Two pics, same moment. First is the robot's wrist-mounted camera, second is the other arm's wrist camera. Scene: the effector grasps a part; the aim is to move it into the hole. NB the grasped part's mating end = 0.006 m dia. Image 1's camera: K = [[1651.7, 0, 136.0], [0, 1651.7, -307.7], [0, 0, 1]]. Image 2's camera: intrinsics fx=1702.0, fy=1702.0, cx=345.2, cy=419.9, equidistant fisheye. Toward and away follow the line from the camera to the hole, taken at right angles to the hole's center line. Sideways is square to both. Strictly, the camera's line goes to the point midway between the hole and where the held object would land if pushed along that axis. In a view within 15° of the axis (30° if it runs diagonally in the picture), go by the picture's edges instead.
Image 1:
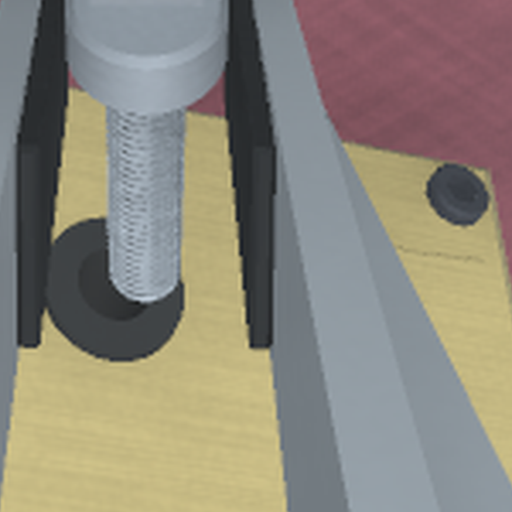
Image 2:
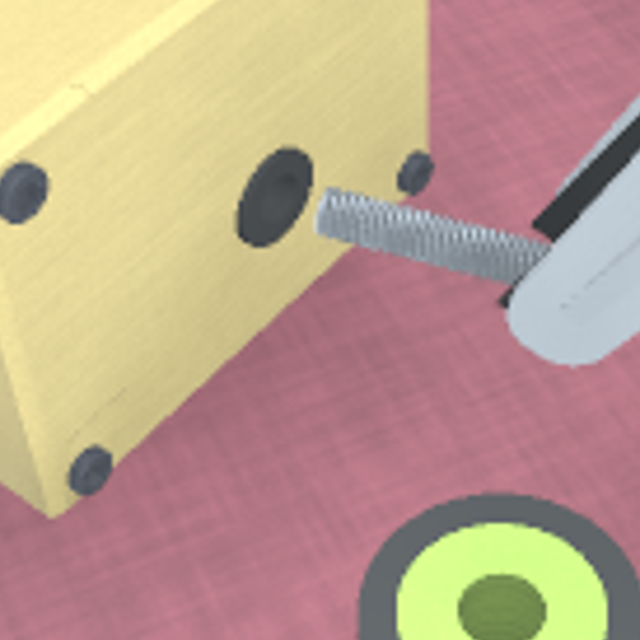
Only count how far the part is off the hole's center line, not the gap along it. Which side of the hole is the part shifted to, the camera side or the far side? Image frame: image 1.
The camera side, 2 mm.
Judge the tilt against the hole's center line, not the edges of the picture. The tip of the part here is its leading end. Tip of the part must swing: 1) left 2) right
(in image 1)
1
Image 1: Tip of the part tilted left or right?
Right
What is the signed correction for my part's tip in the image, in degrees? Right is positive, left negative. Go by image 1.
-16°
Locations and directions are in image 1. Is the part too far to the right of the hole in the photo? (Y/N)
Y
